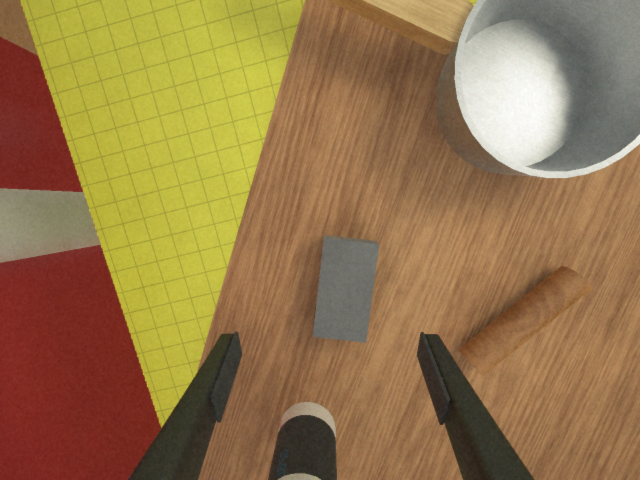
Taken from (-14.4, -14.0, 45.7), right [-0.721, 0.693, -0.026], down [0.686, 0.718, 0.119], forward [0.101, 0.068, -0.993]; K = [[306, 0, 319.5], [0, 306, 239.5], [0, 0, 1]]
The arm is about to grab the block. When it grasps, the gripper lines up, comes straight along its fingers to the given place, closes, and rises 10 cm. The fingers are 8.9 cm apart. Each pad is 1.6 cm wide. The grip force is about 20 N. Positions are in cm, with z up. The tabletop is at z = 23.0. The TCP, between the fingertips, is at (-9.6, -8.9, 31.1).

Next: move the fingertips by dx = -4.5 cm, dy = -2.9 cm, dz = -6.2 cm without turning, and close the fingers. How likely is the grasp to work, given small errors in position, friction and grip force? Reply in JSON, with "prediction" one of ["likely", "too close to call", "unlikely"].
{"prediction": "too close to call"}
